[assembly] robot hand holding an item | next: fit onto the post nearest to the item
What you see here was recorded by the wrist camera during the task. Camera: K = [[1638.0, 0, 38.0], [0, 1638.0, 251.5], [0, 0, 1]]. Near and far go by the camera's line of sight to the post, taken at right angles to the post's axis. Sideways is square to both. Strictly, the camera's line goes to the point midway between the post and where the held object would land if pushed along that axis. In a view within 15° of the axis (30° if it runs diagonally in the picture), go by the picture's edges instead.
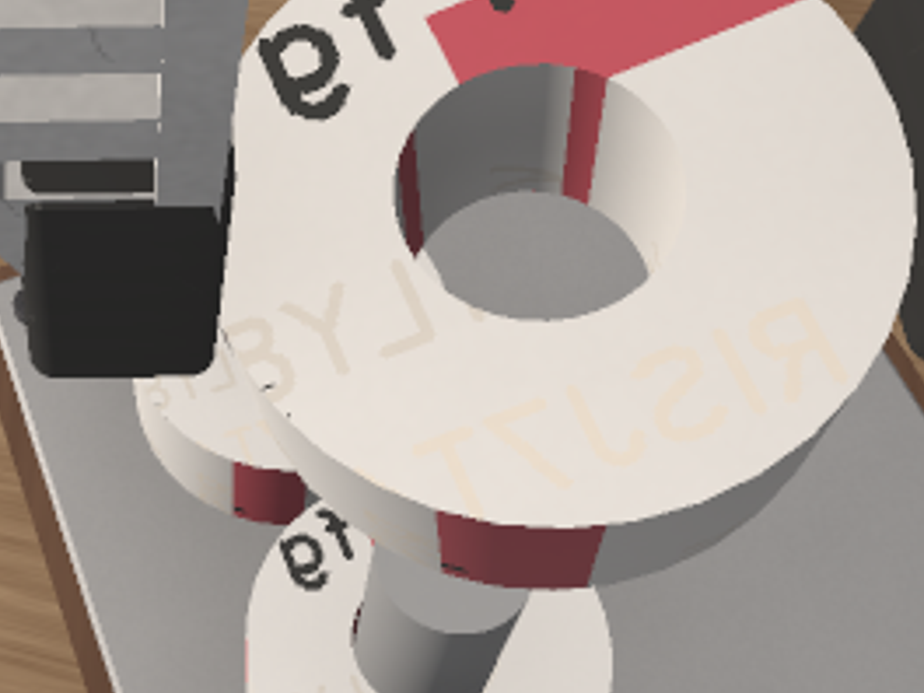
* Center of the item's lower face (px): [528, 300]
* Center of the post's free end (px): [454, 555]
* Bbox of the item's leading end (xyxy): [239, 44, 843, 590]
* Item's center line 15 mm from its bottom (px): [535, 204]
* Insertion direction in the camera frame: [0.11, 0.49, 0.87]
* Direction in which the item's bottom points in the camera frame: [0.24, 0.36, 0.90]
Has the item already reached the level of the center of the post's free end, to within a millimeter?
No
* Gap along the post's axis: 46 mm
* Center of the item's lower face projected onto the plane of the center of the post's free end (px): [448, 548]
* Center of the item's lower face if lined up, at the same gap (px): [538, 309]
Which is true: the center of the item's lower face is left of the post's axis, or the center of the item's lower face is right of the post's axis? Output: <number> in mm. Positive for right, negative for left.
-1
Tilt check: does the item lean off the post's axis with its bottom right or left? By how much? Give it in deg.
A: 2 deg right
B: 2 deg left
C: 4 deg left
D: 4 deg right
D
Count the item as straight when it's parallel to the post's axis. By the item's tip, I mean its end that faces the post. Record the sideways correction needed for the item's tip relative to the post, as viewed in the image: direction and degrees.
Left, 4°
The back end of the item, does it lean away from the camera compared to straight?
No
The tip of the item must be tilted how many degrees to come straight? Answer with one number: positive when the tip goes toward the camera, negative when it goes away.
+10°
